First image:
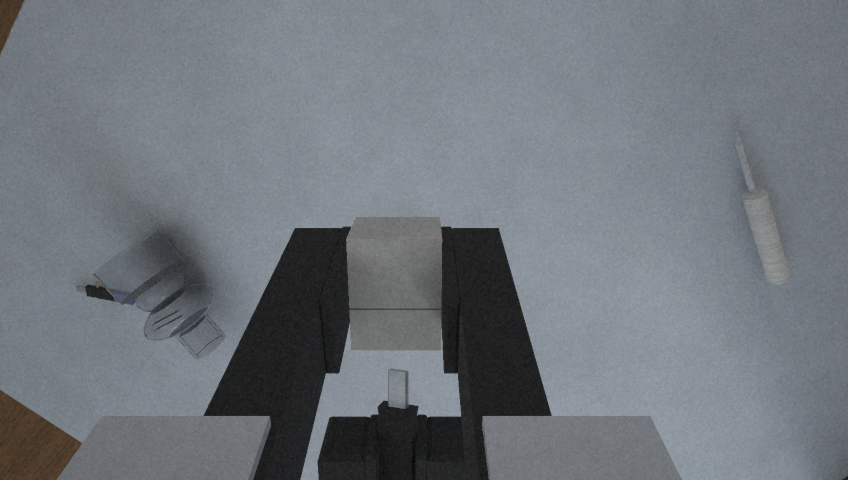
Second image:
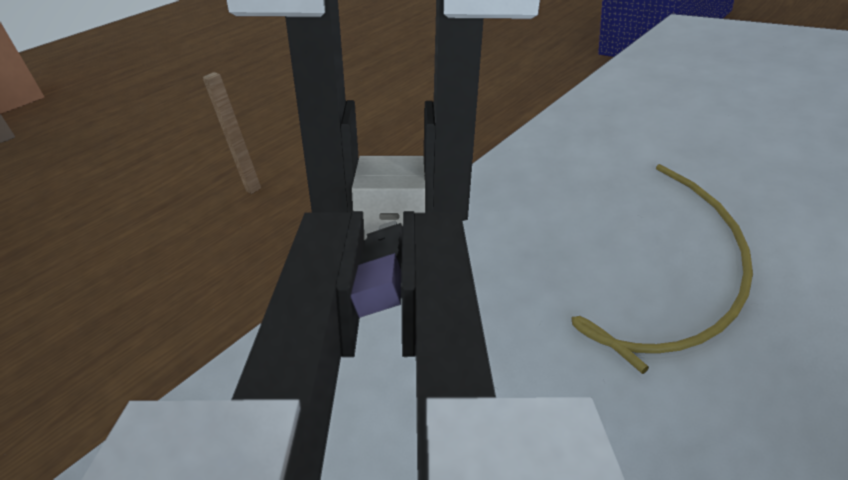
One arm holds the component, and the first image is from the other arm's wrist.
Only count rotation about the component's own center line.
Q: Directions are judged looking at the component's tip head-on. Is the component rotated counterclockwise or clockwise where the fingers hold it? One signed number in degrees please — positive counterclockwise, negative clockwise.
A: -19.0

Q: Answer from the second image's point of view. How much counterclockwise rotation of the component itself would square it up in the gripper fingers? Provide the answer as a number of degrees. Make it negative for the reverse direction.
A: -19.0

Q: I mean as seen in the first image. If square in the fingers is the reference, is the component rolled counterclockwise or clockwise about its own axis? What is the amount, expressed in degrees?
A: 19.0 degrees clockwise
